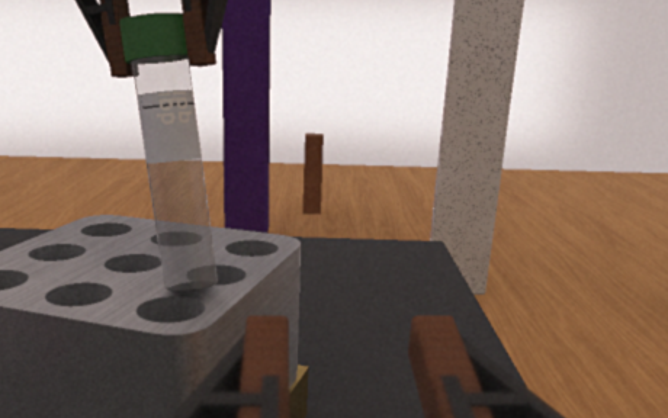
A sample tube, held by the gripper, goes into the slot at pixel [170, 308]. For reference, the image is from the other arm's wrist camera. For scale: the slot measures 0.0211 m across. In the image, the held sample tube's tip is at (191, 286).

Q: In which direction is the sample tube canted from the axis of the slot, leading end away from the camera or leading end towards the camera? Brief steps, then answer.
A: If it were straight, the sample tube would be seen about 69° from end-on
It's seen about 78° from end-on
Its upper end leans 78 - 69 = 9° away from the camera, so its leading end points towards the camera
=> towards
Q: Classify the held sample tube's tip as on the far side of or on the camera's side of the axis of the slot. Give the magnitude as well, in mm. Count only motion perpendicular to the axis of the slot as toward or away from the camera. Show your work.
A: Leading end at (191, 286), slot at (170, 308)
Gap along the axis ≈ 1.6 mm
Pushed straight in, it lands at (191, 291)
Its miss has a component of 17.1 px away from the camera
Scale that way ≈ 1.17 px/mm
Offset = 17.1 / 1.17 = 14.6 mm
=> far side, 14.6 mm
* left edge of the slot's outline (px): (136, 310)
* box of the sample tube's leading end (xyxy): [167, 280, 215, 292]
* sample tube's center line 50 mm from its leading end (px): (170, 131)
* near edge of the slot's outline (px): (170, 322)
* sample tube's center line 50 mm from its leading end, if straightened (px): (186, 132)
